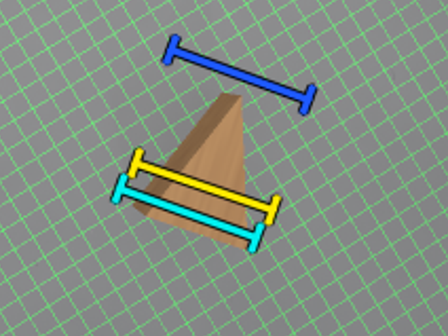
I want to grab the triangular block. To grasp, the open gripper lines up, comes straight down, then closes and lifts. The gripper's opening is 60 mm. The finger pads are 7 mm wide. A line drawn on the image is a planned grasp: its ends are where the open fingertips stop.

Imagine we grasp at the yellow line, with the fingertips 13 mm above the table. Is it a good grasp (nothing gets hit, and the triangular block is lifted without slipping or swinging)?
Yes
